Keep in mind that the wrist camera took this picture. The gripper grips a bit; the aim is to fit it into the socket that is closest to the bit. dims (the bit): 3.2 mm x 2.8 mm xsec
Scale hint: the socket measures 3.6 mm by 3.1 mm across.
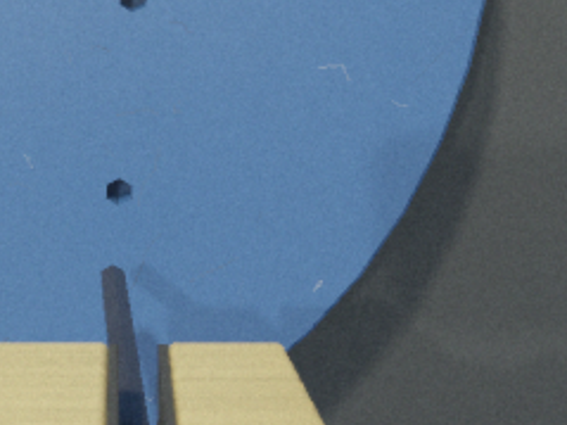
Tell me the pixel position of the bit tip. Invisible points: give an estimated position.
(112, 276)
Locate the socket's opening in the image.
(119, 192)
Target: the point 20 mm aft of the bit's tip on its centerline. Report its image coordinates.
(123, 356)
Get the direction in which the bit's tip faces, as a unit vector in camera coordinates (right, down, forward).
[-0.05, -0.27, 0.96]
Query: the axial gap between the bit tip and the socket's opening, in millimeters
9.0
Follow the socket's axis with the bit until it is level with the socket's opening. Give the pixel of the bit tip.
(112, 248)
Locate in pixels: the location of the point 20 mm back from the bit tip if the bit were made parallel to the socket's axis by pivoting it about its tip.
(112, 356)
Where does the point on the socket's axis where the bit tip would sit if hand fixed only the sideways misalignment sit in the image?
(119, 216)
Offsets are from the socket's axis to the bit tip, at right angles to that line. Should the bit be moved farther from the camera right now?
No
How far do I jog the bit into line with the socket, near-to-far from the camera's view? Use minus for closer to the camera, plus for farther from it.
-7.5 mm
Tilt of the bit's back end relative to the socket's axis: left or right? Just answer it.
Right
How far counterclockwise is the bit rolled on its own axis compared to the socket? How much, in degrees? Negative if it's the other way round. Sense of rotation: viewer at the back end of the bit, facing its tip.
4
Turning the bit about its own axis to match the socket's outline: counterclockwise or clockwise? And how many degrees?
4 deg clockwise
